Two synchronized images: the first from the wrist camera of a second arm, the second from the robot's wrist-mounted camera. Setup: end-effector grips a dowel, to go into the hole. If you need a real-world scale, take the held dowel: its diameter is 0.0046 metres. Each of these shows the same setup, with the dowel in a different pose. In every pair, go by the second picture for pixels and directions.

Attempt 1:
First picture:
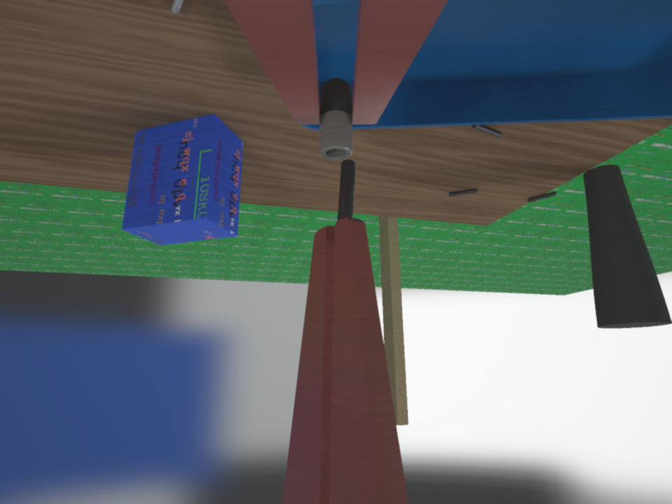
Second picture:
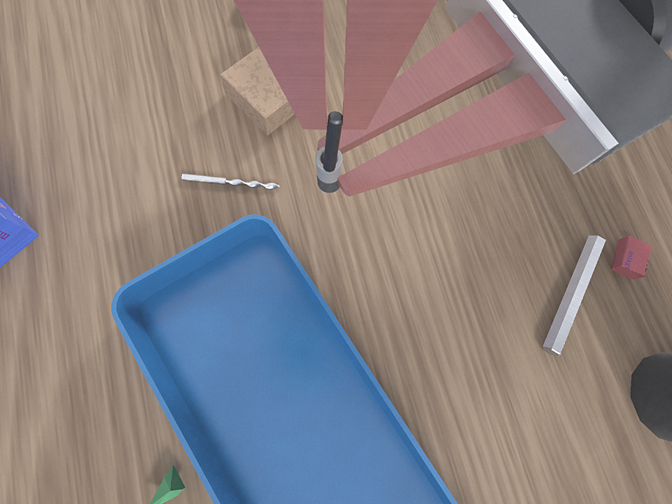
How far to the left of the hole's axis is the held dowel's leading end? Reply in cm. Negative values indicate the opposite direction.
0.00

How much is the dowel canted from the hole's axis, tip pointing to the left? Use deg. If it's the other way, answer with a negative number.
5

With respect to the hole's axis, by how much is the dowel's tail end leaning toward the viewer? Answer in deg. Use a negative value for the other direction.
-7

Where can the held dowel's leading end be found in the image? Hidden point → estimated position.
[329, 167]

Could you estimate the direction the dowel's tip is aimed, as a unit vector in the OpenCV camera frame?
[-0.09, 0.34, 0.94]

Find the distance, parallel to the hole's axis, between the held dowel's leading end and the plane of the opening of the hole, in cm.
0.17 cm

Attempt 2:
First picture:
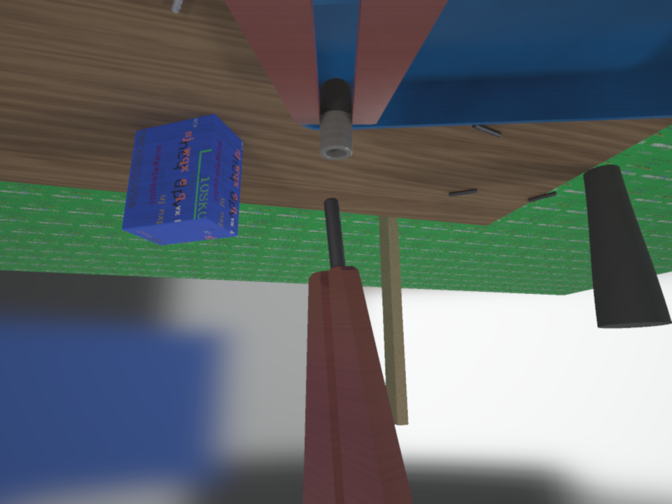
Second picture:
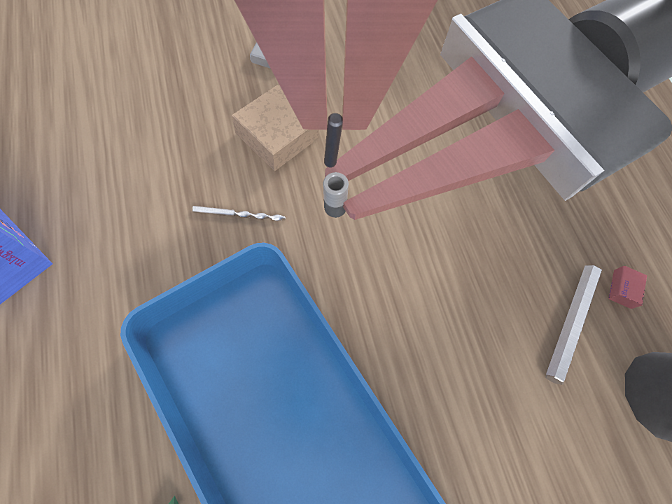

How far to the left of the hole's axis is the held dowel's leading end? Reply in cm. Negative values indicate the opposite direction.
0.22

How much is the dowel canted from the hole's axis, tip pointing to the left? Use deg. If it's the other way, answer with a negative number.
4

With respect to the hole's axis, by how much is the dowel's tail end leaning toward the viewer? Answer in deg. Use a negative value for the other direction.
5

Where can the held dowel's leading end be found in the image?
[330, 162]

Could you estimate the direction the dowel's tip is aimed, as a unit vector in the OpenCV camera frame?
[-0.07, 0.25, 0.97]

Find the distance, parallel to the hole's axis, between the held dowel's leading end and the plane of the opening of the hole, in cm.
1.43 cm
